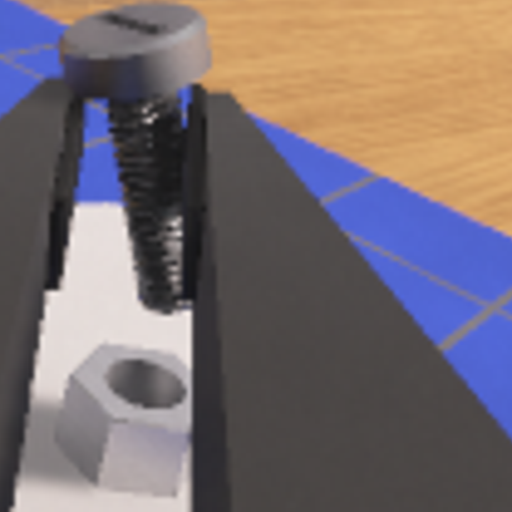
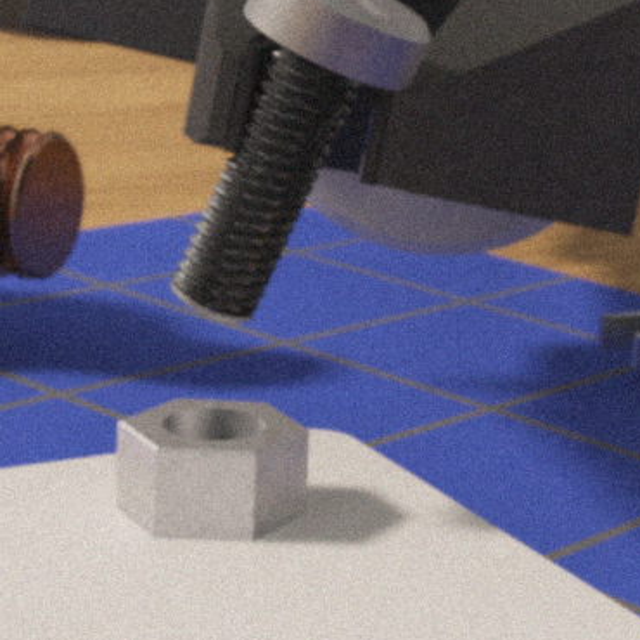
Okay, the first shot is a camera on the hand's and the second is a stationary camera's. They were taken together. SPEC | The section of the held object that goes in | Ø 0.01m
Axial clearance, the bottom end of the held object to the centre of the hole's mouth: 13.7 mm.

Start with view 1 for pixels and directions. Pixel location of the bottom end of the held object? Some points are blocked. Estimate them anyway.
(175, 296)
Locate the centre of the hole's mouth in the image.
(145, 383)
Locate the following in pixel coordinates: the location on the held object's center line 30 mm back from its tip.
(140, 82)
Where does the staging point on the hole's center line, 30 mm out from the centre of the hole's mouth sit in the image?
(197, 180)
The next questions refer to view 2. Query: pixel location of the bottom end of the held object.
(210, 302)
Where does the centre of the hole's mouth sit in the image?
(214, 424)
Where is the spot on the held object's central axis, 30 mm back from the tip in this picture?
(322, 59)
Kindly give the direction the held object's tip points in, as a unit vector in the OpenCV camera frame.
[-0.45, 0.86, 0.23]
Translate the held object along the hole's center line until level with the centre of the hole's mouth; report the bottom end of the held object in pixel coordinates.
(207, 421)
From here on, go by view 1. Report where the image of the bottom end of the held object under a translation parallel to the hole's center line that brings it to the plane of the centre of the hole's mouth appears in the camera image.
(151, 387)
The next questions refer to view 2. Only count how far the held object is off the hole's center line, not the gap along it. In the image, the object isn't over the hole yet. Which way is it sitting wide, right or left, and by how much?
Left, 0.7 mm
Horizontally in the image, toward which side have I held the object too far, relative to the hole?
The left.
